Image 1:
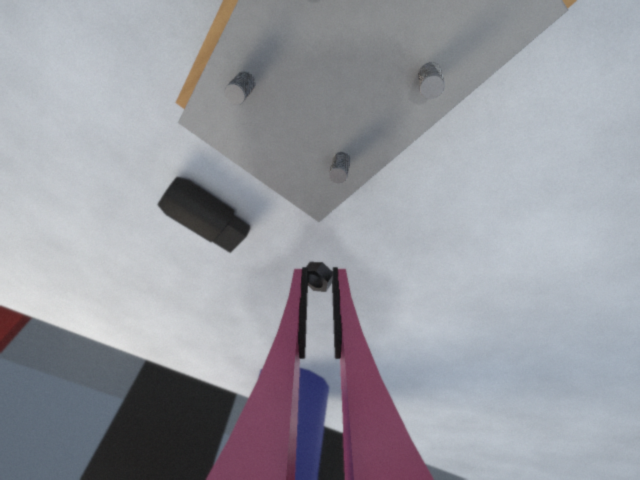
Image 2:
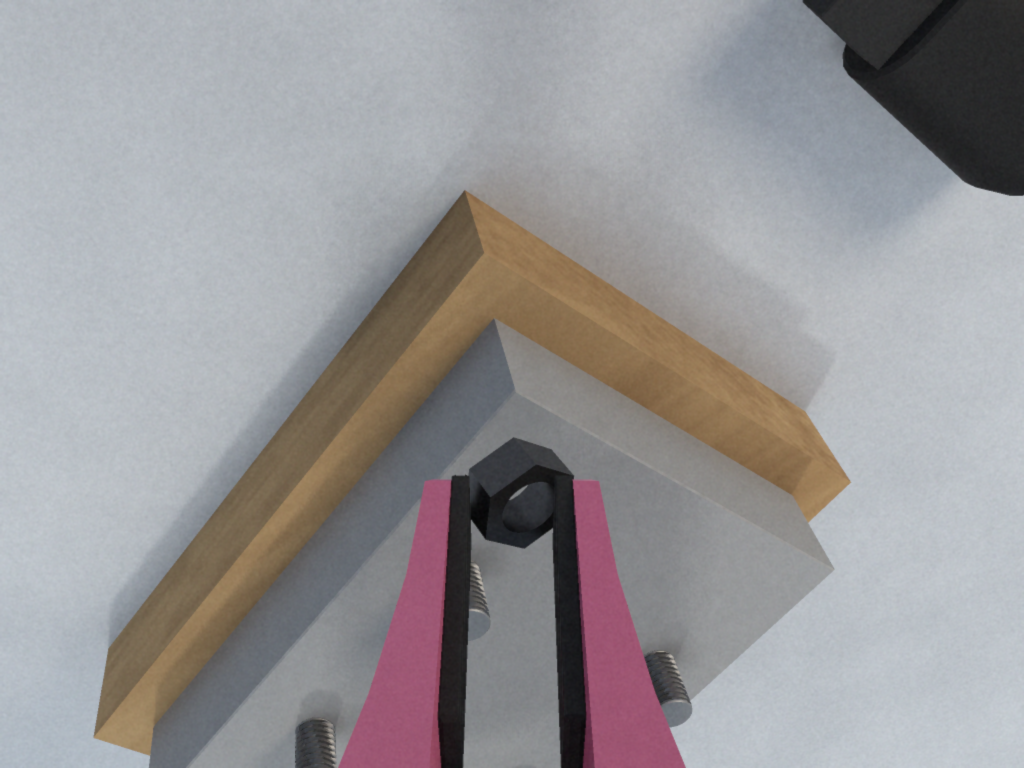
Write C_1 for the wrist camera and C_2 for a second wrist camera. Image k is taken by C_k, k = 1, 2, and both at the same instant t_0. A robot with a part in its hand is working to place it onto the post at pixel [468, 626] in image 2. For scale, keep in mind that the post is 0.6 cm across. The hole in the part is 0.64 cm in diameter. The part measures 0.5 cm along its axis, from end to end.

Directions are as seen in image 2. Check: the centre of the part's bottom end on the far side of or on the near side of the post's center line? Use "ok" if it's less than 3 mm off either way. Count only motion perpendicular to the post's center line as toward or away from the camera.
Near side

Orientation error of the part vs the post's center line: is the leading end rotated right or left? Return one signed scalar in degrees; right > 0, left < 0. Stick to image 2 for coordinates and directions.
-18

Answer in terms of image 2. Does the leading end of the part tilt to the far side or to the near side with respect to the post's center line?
Near side

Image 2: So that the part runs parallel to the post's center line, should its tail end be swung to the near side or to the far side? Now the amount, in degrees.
5 degrees to the near side
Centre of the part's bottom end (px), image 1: [321, 271]
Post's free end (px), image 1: [338, 176]
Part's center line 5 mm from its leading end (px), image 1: [314, 281]
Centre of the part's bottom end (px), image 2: [507, 478]
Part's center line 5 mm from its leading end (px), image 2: [529, 507]
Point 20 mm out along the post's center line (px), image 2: [491, 753]
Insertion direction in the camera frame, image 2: [-0.16, -0.56, 0.81]
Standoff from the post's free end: 11.3 mm
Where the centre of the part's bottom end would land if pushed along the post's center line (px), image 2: [490, 415]
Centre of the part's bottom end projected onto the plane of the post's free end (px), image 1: [326, 248]
